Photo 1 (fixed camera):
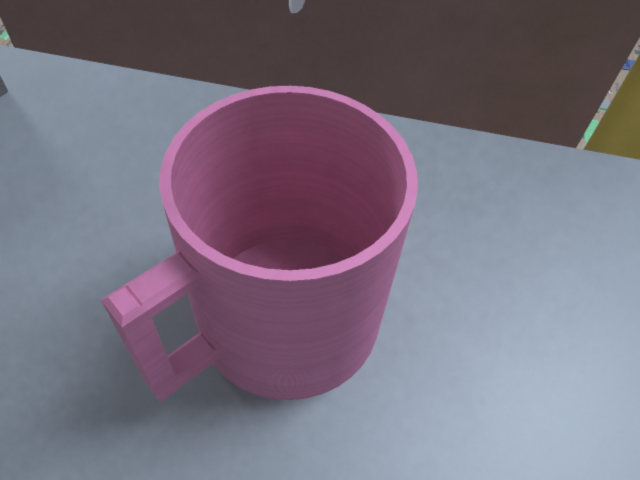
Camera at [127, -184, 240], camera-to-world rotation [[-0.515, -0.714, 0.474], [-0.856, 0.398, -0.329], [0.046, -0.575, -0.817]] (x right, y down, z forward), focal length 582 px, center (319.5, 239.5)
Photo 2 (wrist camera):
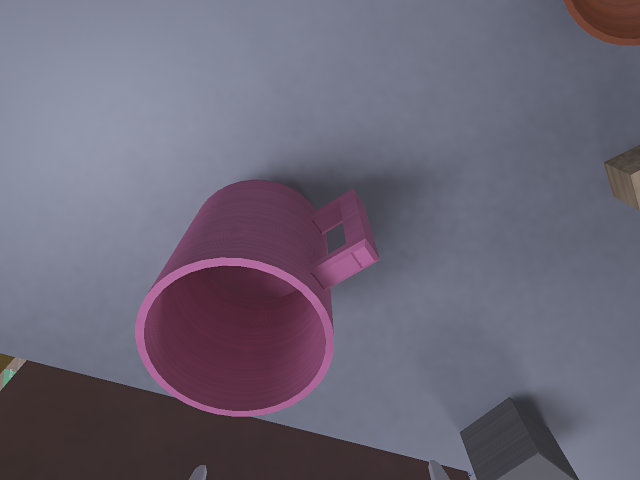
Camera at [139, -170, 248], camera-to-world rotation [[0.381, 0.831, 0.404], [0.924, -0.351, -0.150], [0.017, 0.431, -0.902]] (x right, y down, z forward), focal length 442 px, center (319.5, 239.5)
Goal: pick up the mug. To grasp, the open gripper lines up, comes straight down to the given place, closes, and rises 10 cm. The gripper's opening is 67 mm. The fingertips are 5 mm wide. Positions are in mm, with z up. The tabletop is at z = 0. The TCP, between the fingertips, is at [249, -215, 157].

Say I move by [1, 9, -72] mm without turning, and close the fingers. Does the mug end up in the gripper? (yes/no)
yes

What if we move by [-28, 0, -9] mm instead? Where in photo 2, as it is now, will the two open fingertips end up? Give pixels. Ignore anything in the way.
[165, 381] and [394, 377]

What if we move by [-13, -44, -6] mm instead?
[68, 463] and [280, 459]

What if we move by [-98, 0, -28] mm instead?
[52, 148] and [302, 145]

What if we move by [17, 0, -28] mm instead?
[245, 429] and [423, 425]

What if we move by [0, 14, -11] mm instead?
[252, 425] and [462, 421]
